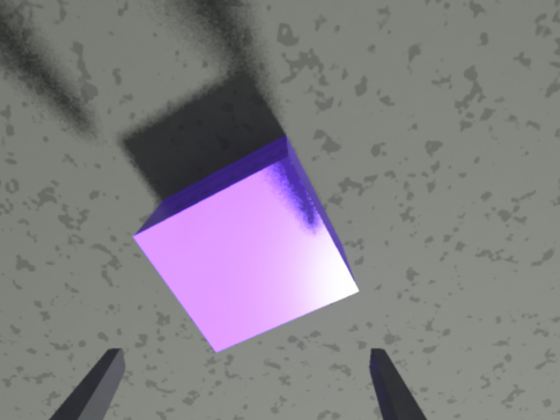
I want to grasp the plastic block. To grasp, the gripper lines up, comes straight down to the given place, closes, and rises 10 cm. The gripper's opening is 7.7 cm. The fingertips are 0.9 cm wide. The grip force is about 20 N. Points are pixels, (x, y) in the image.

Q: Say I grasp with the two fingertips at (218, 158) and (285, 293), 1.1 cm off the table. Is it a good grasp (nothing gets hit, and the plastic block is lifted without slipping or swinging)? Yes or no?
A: Yes
